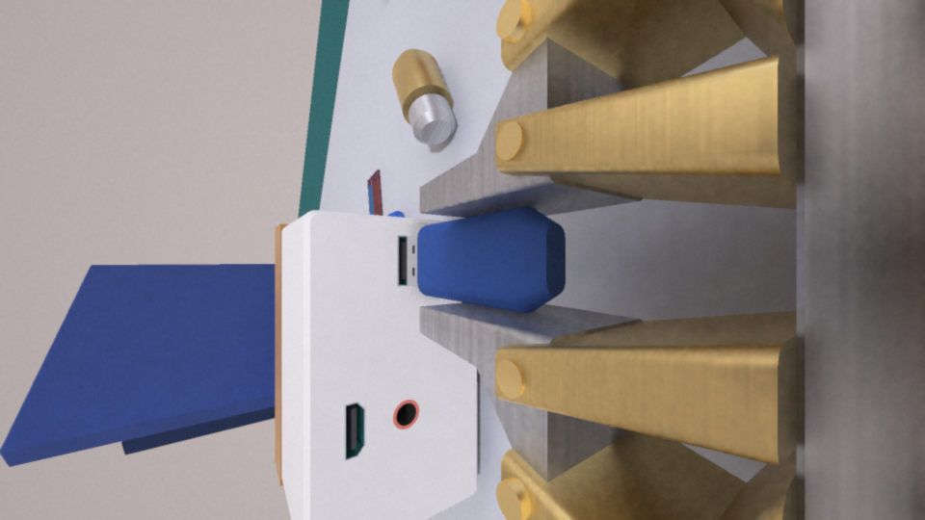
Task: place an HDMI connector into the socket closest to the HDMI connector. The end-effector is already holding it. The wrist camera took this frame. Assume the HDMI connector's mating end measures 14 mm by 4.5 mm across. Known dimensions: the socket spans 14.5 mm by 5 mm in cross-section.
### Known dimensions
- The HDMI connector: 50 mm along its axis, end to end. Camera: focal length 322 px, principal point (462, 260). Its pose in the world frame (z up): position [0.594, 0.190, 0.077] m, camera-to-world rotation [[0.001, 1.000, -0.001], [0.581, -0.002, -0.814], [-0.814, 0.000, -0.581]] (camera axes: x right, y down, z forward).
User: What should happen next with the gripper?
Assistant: It's lined up and straight, so push it straight in.

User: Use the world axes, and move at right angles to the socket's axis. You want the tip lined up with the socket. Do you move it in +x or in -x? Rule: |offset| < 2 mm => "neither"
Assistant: neither

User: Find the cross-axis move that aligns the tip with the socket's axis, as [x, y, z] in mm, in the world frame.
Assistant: [0.0, 0.0, -0.2]

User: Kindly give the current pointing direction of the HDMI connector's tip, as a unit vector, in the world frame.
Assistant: [0.00, -1.00, 0.00]
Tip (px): (413, 260)
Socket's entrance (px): (406, 260)
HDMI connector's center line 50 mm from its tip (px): (555, 259)
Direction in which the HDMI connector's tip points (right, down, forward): [-0.58, 0.01, 0.81]
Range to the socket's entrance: 9.9 cm
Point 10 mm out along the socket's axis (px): (422, 260)
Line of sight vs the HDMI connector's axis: 27.0 deg
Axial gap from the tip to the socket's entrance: 5 mm
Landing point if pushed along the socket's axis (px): (405, 260)
